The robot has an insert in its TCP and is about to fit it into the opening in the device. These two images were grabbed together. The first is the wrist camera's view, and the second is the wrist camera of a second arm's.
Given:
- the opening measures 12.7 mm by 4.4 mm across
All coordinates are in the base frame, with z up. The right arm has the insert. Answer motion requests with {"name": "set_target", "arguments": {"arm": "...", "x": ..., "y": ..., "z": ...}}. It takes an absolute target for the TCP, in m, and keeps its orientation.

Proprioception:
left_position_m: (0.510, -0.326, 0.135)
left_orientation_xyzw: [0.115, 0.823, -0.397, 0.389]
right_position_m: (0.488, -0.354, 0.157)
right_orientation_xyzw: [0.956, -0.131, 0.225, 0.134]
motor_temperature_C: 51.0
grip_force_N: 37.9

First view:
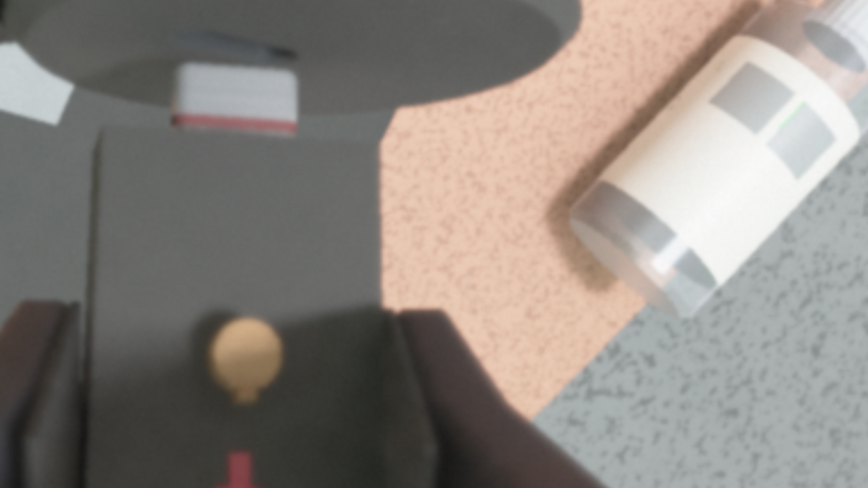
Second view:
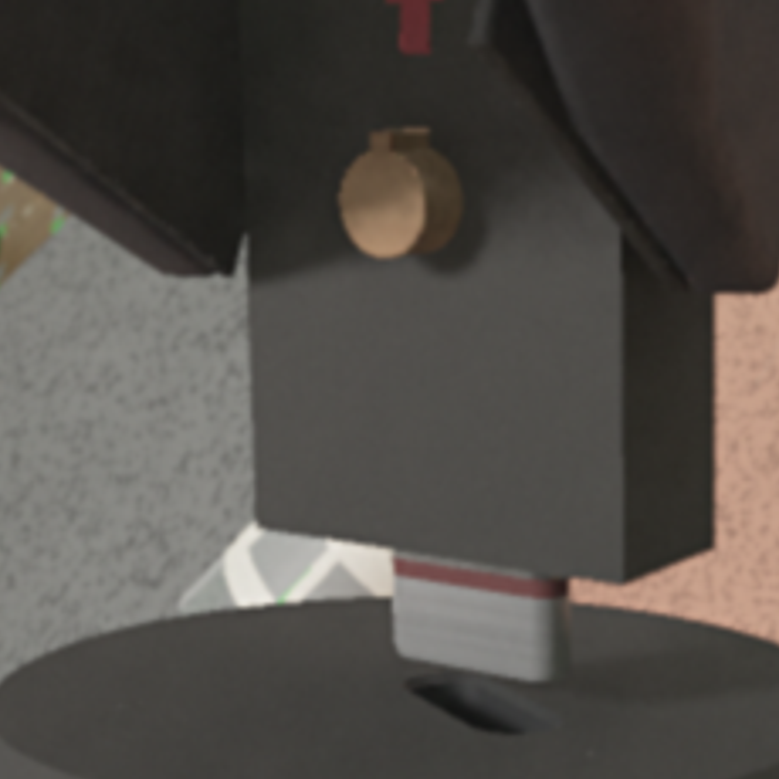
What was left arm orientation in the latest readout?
[0.115, 0.823, -0.397, 0.389]
